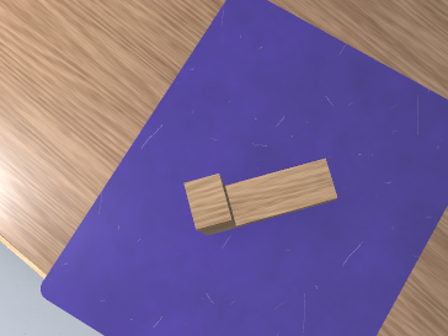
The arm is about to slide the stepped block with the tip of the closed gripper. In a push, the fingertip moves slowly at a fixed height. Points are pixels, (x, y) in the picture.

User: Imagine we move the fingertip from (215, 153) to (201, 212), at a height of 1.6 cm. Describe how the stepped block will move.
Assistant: It slides, and turns counterclockwise by about 30° (seen from above).

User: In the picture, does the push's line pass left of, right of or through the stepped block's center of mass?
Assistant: Left of it

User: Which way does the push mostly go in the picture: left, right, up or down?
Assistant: down
